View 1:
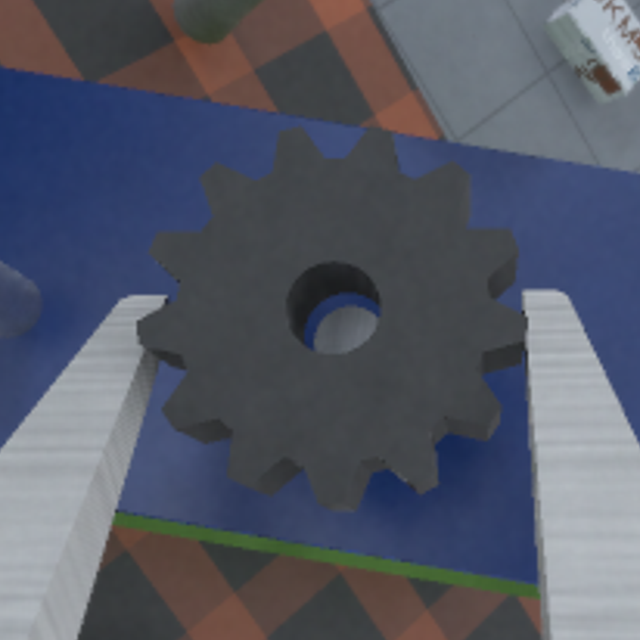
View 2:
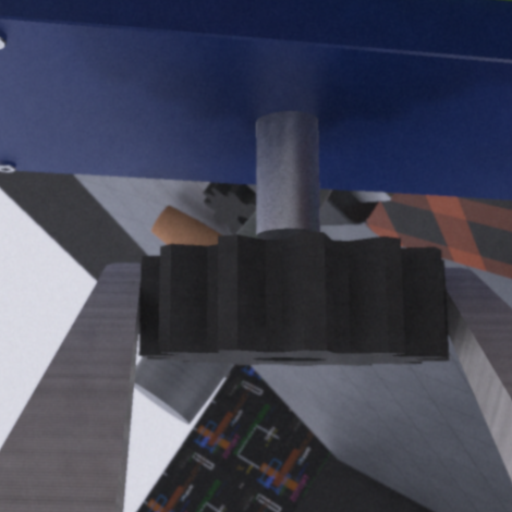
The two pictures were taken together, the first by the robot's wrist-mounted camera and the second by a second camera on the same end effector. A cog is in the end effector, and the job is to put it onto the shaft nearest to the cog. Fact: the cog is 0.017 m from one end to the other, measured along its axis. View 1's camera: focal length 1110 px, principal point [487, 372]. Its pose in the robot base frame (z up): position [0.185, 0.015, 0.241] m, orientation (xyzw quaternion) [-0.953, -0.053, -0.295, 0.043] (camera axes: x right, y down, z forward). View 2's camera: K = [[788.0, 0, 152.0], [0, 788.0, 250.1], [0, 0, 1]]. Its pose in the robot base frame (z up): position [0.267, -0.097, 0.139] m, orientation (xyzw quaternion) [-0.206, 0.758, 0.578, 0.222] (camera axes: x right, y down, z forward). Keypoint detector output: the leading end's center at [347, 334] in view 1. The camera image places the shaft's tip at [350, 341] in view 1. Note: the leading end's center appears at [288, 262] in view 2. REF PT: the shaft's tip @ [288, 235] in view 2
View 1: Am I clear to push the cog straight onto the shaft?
Yes. It's lined up and straight, so slide it straight on.
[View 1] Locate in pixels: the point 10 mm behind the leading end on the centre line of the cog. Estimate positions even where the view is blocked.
[339, 319]
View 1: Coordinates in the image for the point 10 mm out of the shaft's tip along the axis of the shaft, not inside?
[343, 327]
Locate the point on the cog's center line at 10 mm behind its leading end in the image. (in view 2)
[289, 318]
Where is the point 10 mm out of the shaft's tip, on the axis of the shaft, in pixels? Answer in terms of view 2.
[289, 290]
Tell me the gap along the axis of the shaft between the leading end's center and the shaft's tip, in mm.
5.0 mm
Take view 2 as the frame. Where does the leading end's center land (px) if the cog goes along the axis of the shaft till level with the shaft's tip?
[288, 235]
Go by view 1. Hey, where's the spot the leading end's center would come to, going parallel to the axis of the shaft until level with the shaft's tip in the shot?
[351, 341]
